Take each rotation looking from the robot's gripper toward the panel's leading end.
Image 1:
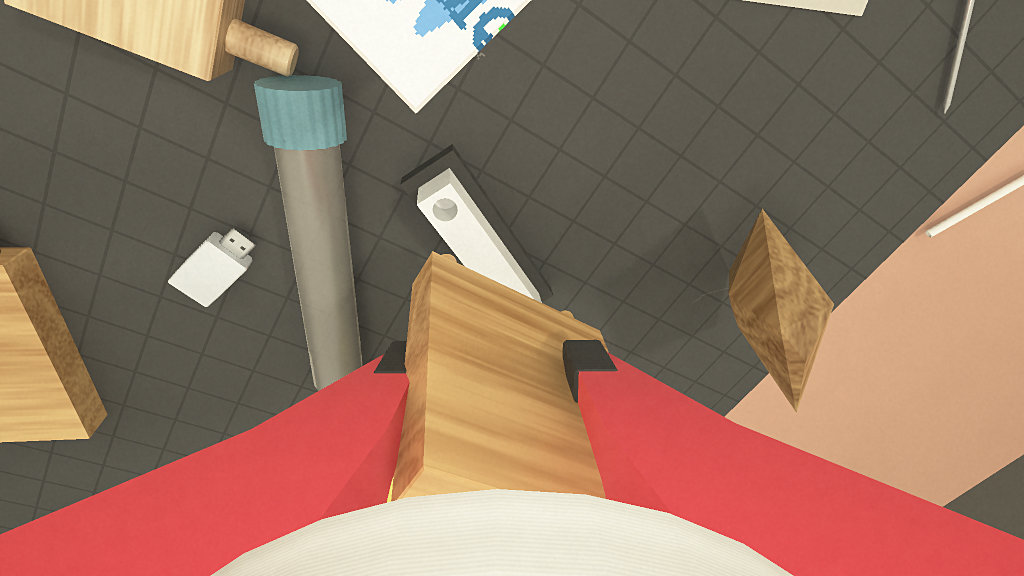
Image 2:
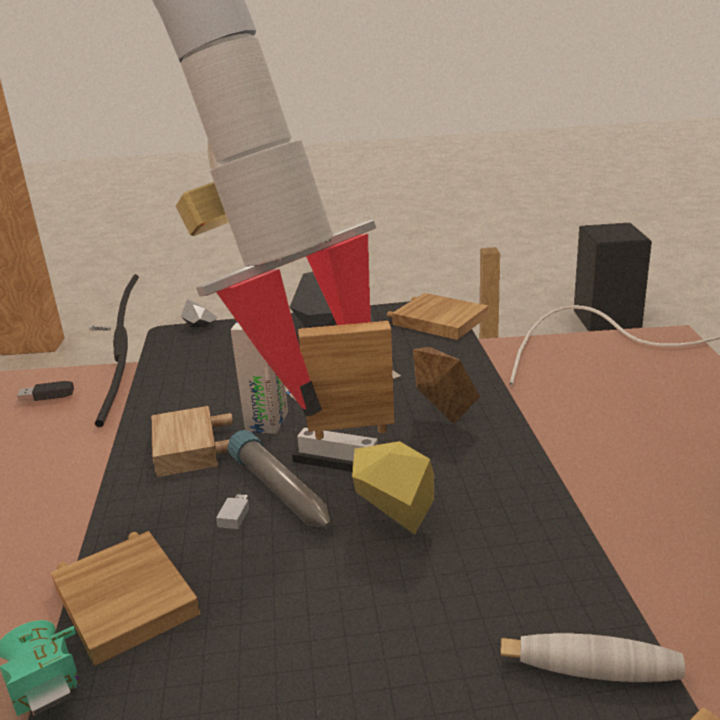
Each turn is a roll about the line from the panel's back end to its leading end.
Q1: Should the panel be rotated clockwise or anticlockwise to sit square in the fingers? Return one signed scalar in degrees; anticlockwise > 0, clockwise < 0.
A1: +31.6
